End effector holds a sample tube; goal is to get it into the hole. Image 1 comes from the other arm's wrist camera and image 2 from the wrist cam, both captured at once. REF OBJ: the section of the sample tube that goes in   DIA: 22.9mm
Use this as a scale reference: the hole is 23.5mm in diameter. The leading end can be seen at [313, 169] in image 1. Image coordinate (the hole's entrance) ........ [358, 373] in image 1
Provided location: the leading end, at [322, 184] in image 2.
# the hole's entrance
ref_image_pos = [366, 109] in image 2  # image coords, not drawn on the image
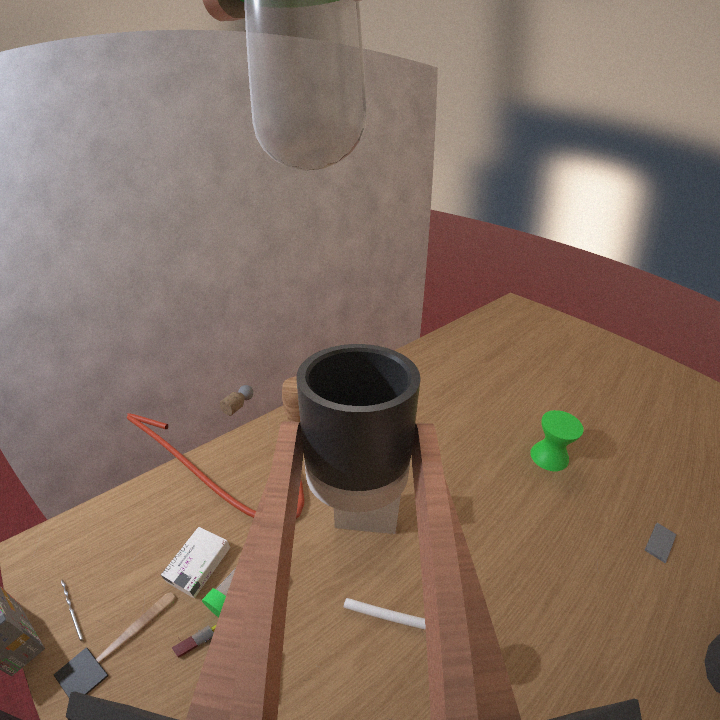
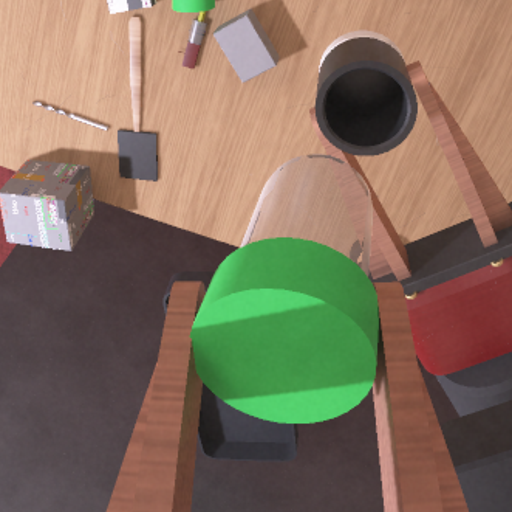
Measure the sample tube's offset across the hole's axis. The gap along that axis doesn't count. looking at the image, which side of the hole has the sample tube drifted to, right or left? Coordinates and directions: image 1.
left
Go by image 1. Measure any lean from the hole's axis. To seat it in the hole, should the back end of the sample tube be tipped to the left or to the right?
right
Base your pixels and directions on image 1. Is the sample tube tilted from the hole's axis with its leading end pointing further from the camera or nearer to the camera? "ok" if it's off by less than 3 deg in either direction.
ok
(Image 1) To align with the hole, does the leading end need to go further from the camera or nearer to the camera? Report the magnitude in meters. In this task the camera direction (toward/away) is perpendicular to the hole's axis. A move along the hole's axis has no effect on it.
0.006 m nearer
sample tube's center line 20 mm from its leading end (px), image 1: [306, 76]
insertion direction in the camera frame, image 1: [-0.01, 0.86, 0.51]
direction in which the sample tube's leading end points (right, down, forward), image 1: [0.06, 0.87, 0.49]
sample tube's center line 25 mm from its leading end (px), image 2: [307, 250]
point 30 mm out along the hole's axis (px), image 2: [370, 156]
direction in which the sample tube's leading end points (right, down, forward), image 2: [0.14, -0.48, 0.87]
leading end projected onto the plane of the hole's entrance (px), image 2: [326, 107]
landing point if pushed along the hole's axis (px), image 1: [319, 360]
